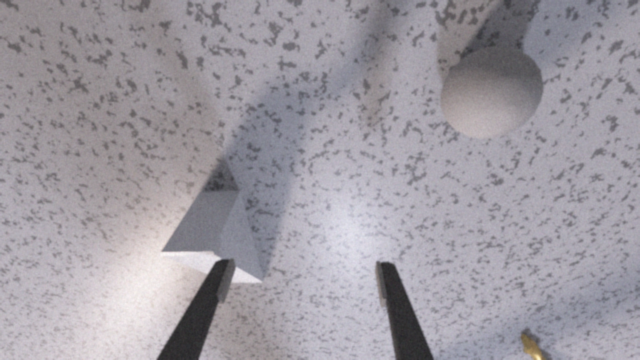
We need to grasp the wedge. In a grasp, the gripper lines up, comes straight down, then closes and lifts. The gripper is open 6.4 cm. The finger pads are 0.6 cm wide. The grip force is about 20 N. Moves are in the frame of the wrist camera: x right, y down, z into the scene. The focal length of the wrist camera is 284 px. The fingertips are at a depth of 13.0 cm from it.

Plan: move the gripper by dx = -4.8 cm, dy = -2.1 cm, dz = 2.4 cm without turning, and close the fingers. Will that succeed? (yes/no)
yes
